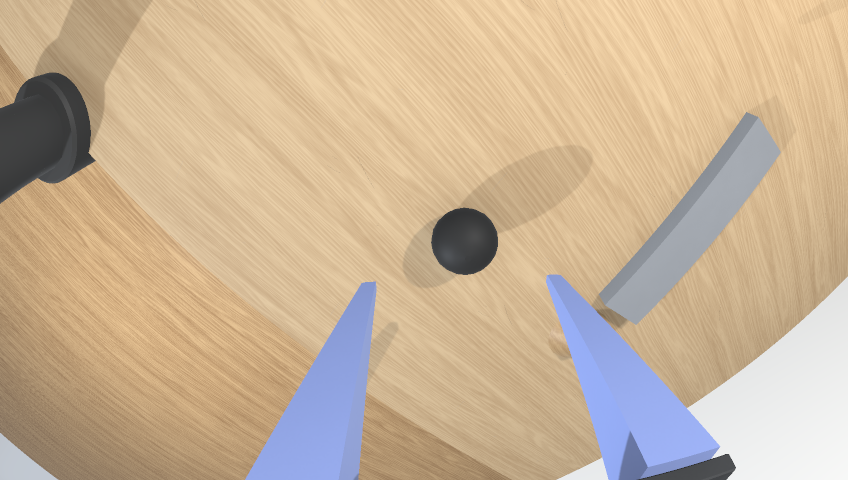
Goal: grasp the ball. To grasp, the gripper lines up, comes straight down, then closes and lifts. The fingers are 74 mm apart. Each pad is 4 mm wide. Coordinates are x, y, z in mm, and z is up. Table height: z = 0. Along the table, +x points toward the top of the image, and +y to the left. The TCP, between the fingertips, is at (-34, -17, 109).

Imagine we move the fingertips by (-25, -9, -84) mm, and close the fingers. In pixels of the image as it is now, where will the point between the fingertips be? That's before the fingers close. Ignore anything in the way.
(462, 238)

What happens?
It's held firmly, and lifts cleanly.
